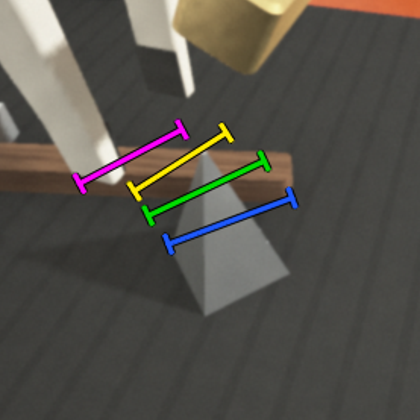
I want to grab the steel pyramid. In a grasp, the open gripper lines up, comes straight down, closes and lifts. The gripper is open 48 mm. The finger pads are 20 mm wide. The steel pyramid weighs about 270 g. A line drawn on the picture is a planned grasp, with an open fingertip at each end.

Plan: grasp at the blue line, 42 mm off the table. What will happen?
It's held firmly, and lifts cleanly.
